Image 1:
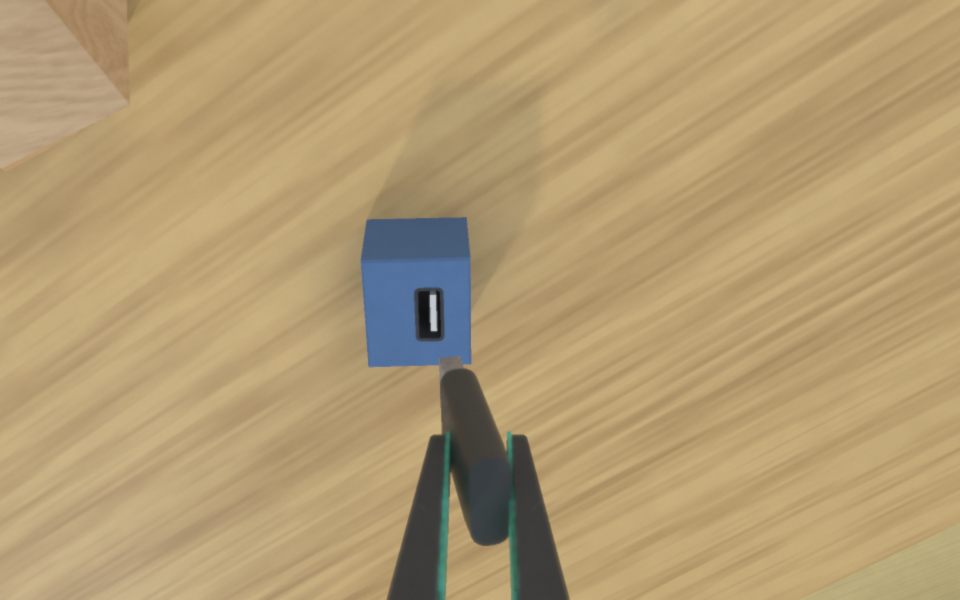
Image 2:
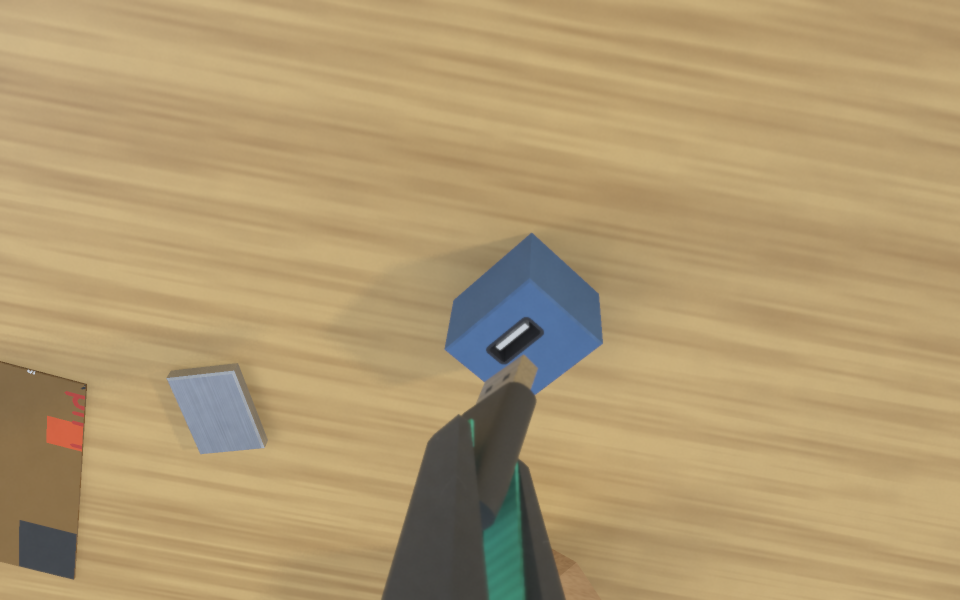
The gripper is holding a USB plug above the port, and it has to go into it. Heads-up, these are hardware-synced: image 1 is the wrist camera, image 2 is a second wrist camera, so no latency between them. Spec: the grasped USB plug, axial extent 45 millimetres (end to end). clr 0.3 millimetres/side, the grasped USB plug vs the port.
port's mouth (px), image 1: (429, 314)
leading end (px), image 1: (450, 382)
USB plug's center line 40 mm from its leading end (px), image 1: (485, 486)
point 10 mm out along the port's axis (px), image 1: (429, 337)
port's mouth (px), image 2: (514, 341)
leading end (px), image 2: (511, 374)
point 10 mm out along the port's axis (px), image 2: (513, 366)
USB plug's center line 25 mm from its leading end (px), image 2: (481, 451)
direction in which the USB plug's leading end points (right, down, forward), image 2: [0.25, -0.51, 0.83]
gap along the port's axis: 21 mm
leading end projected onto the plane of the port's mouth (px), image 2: (515, 319)
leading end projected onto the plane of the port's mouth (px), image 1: (448, 330)
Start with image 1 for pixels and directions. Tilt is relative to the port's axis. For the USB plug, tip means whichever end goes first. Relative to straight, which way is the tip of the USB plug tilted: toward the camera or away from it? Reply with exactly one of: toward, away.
away
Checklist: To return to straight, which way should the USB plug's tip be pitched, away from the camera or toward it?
The tip should be pitched 7° toward the camera.
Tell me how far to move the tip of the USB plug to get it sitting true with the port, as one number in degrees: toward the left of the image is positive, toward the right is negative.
-7°
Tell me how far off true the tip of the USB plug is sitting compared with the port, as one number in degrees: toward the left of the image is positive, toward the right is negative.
7°
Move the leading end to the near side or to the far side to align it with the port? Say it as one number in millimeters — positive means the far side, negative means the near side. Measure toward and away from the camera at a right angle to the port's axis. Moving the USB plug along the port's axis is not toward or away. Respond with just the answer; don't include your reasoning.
-4
